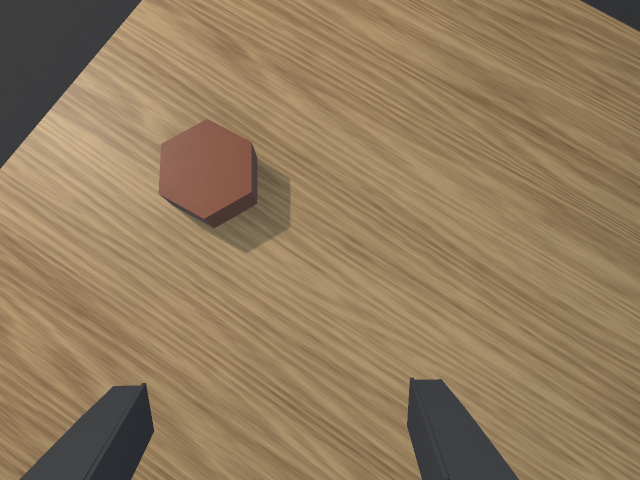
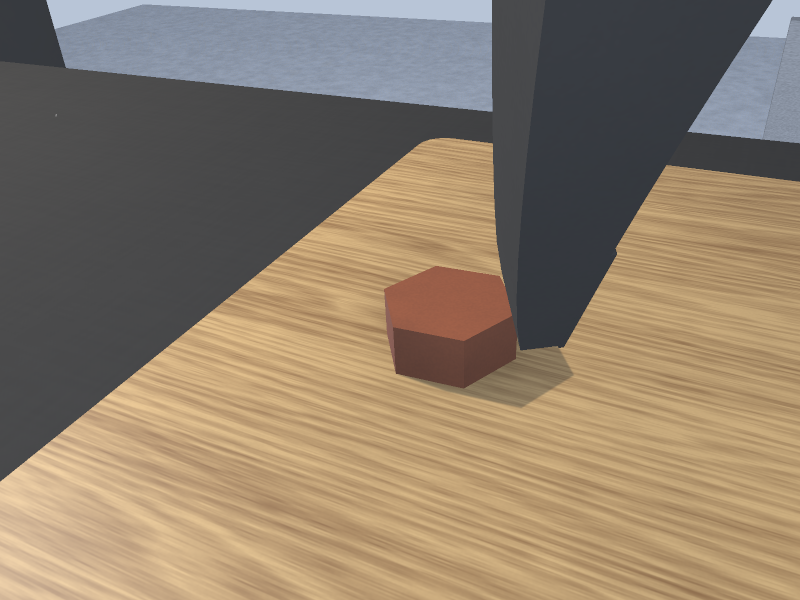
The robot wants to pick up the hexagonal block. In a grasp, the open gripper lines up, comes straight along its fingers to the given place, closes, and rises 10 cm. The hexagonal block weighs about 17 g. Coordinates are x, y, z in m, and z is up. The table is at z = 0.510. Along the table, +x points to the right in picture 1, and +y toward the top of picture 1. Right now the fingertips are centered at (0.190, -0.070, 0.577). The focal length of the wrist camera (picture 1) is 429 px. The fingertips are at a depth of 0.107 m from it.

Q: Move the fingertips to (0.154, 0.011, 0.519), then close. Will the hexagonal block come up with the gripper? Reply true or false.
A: true
